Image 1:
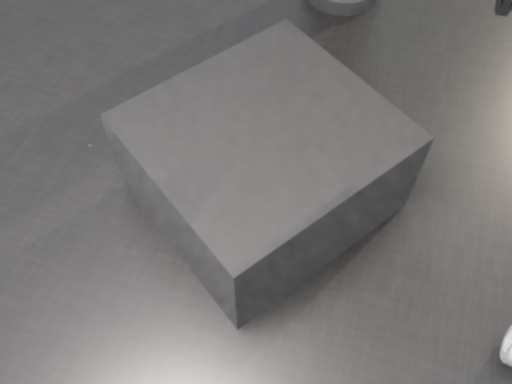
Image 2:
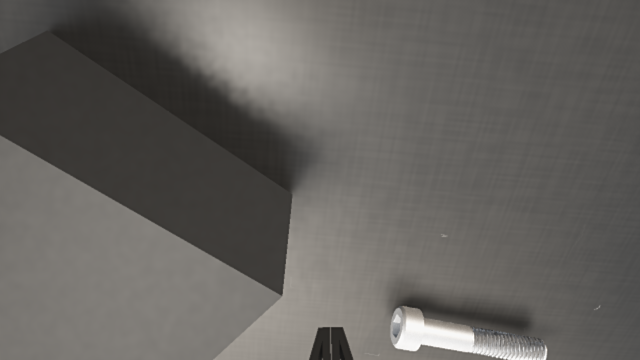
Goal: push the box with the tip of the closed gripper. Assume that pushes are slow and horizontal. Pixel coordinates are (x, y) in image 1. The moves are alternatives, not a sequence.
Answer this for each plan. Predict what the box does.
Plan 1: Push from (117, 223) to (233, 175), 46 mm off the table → It slides along with almost no turn.
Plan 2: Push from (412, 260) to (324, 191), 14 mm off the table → It slides, and turns counterclockwise by about 15° (seen from above).
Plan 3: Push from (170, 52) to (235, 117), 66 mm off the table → It slides along with almost no turn.
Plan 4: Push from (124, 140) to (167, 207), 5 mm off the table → It slides, and turns counterclockwise by about 25° (seen from above).
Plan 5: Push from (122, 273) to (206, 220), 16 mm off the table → It slides along with almost no turn.
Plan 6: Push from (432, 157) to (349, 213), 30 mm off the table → It slides, and turns clockwise by about 25° (seen from above).
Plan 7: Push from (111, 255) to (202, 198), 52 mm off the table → It slides along with almost no turn.
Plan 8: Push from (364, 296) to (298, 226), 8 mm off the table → It slides along with almost no turn.
